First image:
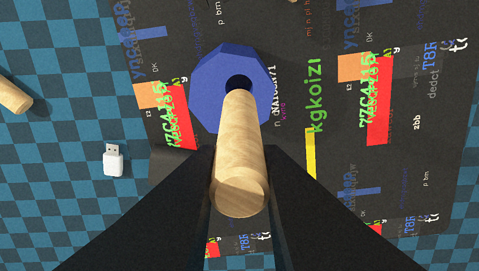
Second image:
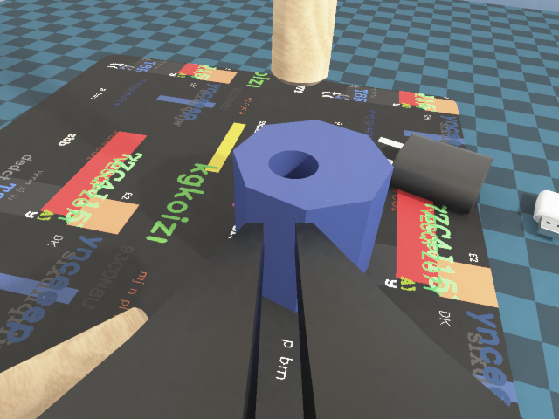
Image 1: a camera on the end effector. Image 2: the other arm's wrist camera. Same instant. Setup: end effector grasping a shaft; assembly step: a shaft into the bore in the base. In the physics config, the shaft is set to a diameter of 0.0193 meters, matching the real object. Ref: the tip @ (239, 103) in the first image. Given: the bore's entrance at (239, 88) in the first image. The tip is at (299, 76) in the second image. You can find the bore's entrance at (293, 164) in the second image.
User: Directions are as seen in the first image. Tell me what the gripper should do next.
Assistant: It's lined up and straight, so guide it straight in.
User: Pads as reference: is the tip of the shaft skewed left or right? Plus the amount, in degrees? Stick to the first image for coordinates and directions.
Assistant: 0.0°
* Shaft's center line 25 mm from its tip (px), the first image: (239, 118)
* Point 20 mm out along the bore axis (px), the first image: (239, 96)
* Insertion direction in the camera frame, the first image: [0.00, -0.41, 0.91]
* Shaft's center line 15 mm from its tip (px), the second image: (302, 31)
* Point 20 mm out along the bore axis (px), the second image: (297, 118)
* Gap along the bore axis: 35.9 mm
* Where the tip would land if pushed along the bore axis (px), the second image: (292, 164)
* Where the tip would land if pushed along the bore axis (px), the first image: (239, 88)
